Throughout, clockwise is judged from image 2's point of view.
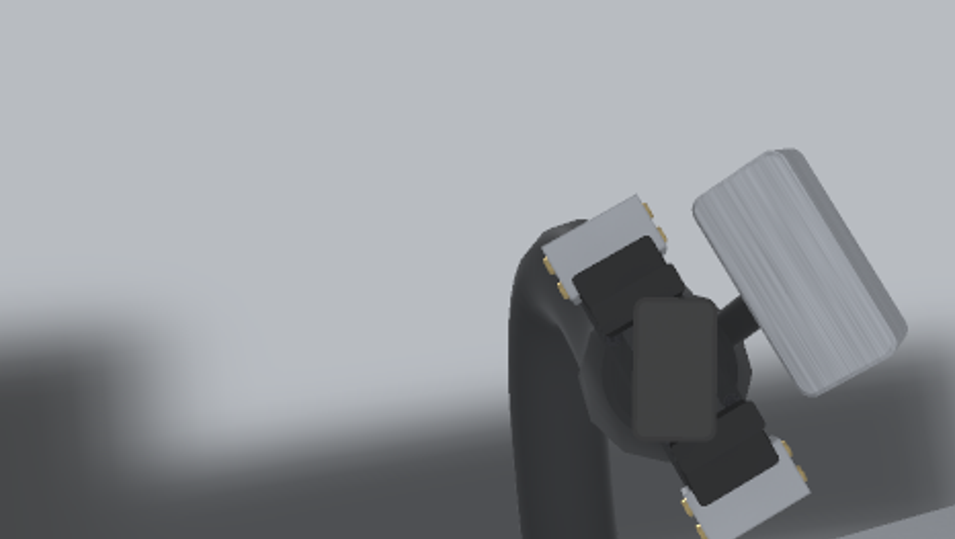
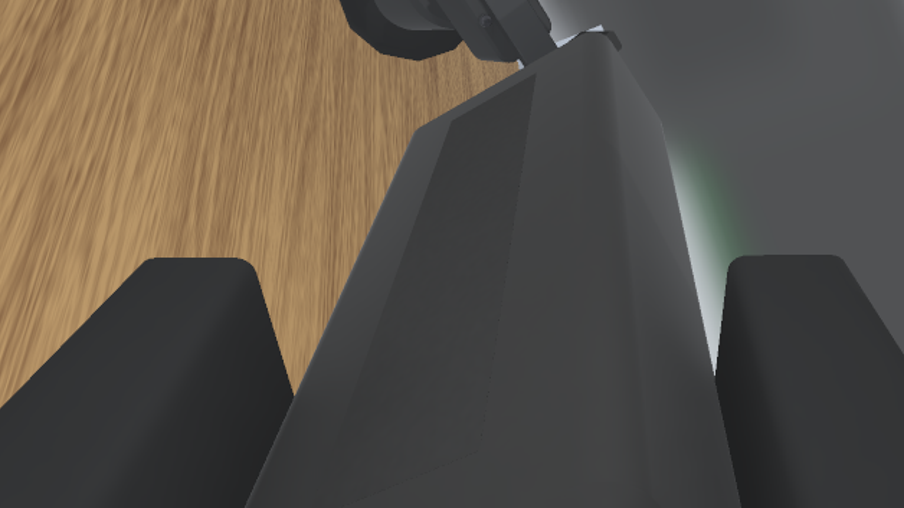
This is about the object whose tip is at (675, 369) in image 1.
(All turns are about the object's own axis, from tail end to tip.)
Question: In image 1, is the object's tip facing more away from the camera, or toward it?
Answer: Toward
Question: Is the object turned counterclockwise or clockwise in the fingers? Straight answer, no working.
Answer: Counterclockwise
